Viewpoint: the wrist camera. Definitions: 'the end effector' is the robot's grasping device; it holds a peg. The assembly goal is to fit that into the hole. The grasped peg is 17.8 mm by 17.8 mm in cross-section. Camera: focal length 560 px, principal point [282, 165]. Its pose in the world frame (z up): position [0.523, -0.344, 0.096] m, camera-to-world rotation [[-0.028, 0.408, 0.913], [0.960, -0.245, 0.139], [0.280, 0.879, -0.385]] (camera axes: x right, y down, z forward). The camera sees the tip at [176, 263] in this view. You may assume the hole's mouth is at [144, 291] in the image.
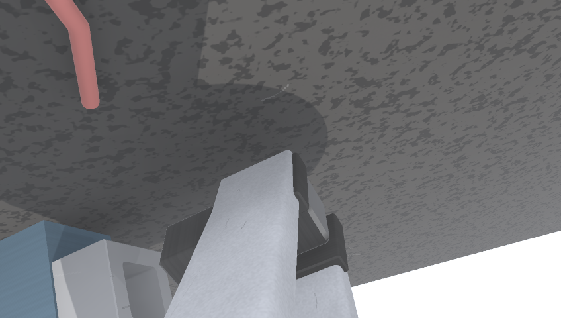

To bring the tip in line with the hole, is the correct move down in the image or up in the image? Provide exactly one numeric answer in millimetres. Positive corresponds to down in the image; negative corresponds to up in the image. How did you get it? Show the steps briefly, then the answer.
Tip at [176, 263], hole at [144, 291]
Gap along the axis ≈ 14.9 mm
Pushed straight in, it lands at [137, 280]
Its miss has a component of 13.3 px up in the image
Scale that way ≈ 3.15 px/mm
Offset = 13.3 / 3.15 = 4.2 mm
So: 4.2

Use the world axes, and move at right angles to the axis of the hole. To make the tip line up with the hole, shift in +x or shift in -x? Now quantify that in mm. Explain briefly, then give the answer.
Move down in the image ≈ 4.2 mm, along [0.27, 0.13, 0.95]
Move away from the camera ≈ 1.5 mm, along [0.86, 0.40, -0.30]
x: 4.2 × 0.27 + 1.5 × 0.86 = 2.4 mm
So: 2.4 mm +x

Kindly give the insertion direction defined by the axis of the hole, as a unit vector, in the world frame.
[0.42, -0.91, 0.00]

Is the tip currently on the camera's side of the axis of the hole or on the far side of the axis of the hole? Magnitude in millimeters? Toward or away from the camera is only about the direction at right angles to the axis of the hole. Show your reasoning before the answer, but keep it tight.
Tip at [176, 263], hole at [144, 291]
Gap along the axis ≈ 14.9 mm
Pushed straight in, it lands at [137, 280]
Its miss has a component of 2.7 px towards the camera
Scale that way ≈ 1.76 px/mm
Offset = 2.7 / 1.76 = 1.5 mm
So: 1.5 mm to the camera's side

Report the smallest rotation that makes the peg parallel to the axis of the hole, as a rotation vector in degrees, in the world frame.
[1, 1, 2]

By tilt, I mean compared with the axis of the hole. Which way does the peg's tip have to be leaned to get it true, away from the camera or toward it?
Away

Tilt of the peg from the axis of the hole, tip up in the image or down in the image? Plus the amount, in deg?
1 deg down

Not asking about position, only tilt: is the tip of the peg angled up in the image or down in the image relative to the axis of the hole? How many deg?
1 deg down
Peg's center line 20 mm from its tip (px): [232, 239]
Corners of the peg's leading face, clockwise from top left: [166, 231], [192, 263], [187, 297], [158, 264]
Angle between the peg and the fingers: 93 deg
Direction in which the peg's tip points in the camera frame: [-0.89, 0.41, 0.21]
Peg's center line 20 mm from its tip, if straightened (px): [231, 240]
